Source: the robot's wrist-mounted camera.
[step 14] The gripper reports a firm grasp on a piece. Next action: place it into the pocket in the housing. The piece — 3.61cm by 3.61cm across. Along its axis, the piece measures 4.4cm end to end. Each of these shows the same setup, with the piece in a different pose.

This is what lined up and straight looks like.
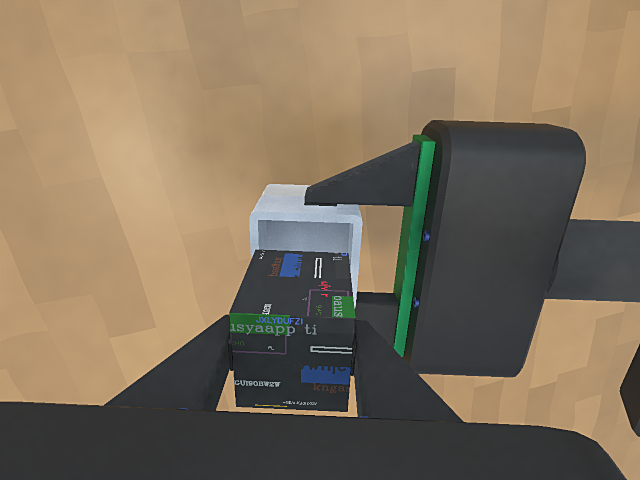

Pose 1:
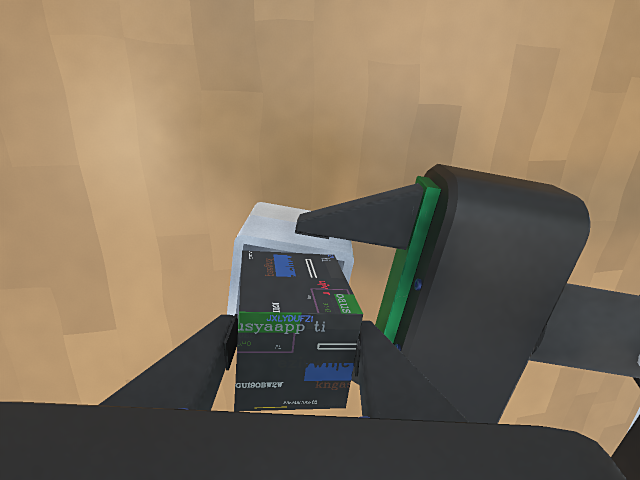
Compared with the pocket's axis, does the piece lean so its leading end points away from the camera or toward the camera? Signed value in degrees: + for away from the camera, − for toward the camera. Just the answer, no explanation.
3
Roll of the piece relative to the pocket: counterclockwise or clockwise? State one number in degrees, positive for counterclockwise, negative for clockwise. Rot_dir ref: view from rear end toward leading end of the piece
3
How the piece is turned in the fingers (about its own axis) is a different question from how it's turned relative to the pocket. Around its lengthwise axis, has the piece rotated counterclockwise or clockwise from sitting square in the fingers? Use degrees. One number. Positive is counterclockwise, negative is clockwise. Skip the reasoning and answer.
-5
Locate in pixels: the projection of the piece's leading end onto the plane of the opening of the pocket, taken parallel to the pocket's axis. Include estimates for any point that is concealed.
[287, 282]

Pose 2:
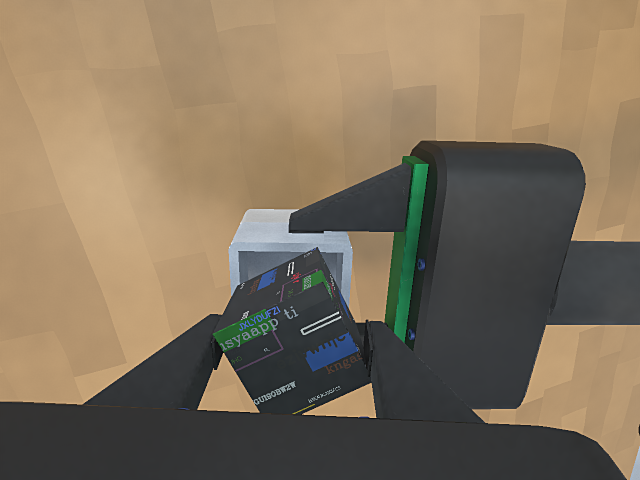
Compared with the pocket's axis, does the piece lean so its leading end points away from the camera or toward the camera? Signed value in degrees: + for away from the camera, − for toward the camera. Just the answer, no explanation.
9
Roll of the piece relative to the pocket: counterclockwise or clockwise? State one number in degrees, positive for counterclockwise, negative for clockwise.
27
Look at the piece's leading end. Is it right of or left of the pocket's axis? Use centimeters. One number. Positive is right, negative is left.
0.28
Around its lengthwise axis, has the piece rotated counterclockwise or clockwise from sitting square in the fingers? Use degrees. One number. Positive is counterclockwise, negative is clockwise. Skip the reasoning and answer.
28
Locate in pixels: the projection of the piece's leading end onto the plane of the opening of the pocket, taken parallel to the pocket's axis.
[297, 297]

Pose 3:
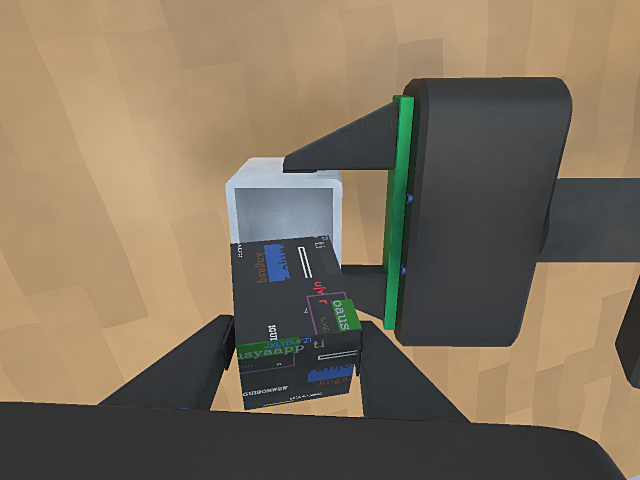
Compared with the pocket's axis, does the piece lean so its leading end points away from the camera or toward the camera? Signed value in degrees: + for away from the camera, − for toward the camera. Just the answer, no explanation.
-13
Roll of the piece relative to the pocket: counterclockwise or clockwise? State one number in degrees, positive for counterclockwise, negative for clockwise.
-2
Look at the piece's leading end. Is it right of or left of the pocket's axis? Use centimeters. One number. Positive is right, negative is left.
0.22
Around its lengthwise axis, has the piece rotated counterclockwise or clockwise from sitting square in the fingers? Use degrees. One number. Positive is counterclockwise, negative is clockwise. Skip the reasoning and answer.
-2
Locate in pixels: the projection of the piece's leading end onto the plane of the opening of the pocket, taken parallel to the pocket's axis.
[287, 247]

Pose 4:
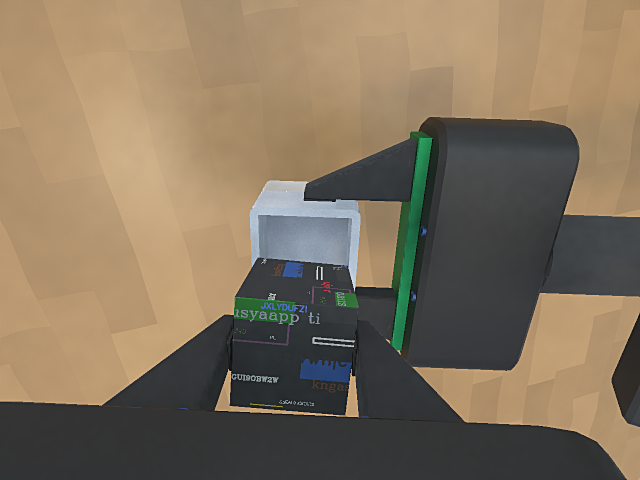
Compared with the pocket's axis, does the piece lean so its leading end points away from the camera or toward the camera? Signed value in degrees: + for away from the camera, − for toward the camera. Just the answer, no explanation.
11
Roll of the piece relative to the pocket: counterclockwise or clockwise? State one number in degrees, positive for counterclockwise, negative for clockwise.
-3
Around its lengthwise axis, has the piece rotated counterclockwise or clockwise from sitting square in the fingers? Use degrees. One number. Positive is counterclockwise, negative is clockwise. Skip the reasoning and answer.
-3
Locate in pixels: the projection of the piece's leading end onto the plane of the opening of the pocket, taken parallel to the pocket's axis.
[303, 270]

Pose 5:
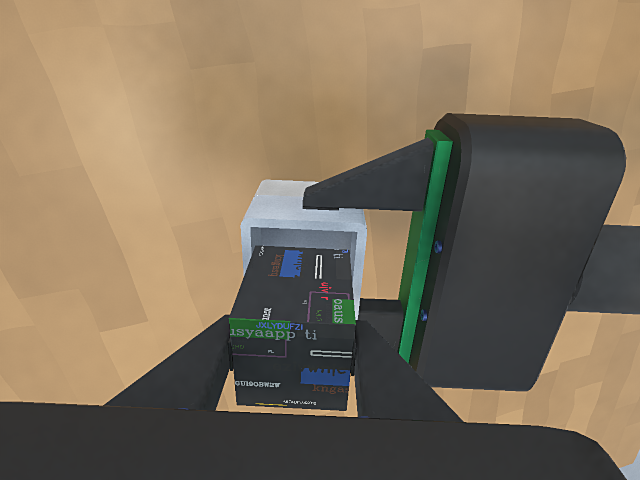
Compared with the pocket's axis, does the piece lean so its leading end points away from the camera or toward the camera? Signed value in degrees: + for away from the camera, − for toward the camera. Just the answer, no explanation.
0
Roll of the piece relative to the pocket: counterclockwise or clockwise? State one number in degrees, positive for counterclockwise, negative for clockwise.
0
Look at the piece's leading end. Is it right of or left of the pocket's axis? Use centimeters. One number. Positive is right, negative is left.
0.01
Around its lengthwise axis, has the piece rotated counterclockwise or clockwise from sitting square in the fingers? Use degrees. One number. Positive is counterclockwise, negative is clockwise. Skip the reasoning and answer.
-1
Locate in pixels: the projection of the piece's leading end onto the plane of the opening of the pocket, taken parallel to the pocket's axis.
[302, 276]

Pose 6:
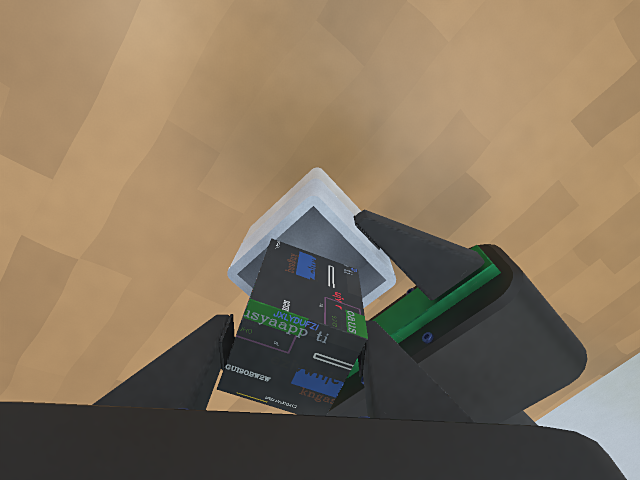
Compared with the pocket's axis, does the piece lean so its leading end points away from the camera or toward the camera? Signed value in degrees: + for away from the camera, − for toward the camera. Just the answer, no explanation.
0
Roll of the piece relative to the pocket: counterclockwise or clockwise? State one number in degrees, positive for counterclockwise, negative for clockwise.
26
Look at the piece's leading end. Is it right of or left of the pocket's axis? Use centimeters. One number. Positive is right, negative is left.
-0.42
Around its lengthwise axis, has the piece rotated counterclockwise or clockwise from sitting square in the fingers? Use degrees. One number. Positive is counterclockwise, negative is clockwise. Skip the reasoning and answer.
-19
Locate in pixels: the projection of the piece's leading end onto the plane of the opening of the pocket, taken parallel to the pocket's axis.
[299, 290]
